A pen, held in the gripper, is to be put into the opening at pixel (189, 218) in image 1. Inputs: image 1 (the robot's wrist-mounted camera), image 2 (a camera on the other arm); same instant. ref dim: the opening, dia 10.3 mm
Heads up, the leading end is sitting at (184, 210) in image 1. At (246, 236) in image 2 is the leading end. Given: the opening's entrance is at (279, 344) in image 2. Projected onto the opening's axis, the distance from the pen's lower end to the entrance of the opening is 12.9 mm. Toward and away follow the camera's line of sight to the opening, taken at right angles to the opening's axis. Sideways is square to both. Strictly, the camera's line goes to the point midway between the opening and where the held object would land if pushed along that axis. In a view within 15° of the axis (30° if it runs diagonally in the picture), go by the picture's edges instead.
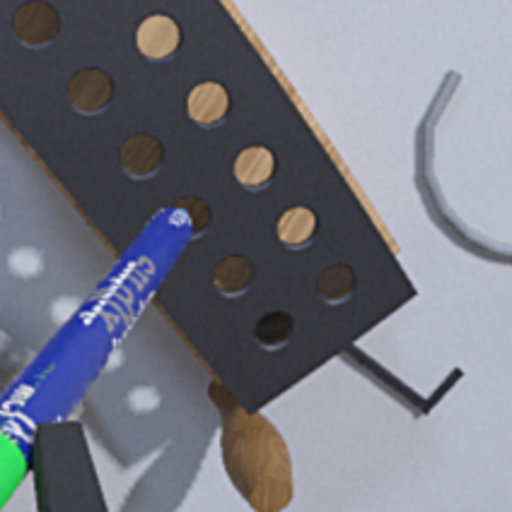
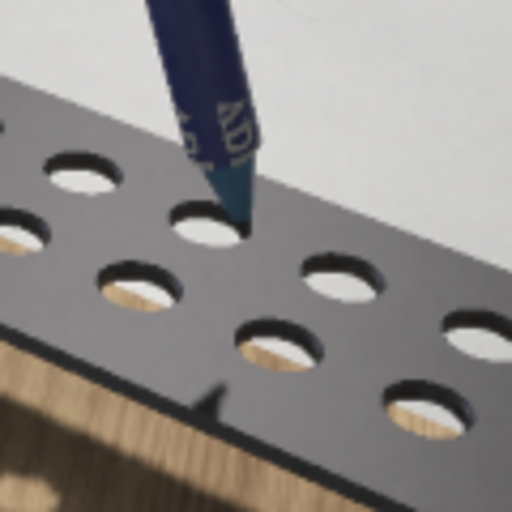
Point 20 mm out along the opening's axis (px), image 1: (206, 247)
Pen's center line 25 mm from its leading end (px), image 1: (160, 243)
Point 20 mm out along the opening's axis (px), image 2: (311, 213)
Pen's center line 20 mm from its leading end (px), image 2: (215, 110)
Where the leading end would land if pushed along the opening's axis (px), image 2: (228, 318)
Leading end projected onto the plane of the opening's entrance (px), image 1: (174, 193)
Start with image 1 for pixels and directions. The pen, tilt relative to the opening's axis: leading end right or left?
Right
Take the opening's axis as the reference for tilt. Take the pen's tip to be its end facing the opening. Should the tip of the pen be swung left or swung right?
It should be swung left.
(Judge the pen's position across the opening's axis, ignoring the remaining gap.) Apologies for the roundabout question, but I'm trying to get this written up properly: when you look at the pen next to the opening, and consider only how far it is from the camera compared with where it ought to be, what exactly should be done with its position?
Move it farther from the camera
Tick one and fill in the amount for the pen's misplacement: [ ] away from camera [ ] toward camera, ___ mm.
Toward camera, 8 mm
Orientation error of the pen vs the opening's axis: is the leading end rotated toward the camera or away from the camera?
Away
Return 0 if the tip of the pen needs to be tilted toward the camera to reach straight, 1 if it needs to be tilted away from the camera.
0
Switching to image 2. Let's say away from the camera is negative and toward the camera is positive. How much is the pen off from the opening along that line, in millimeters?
-3 mm
